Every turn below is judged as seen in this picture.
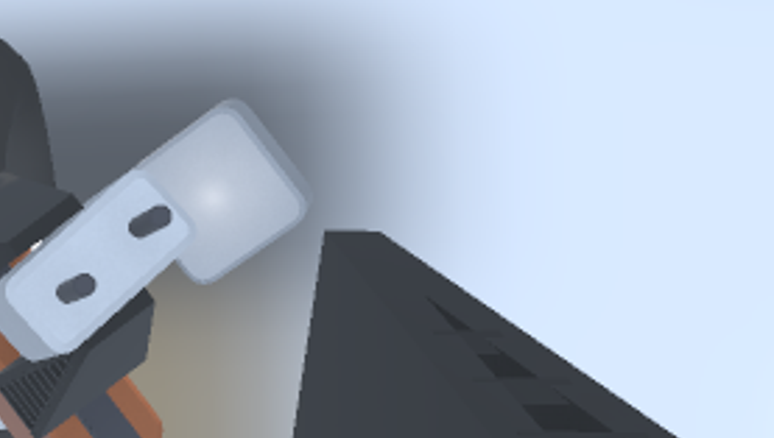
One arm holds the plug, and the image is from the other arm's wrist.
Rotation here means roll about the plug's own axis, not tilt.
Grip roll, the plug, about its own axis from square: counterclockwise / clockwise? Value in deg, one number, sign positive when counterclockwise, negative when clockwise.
+5
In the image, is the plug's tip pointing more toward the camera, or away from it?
Toward
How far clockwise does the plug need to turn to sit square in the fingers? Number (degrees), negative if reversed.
+5
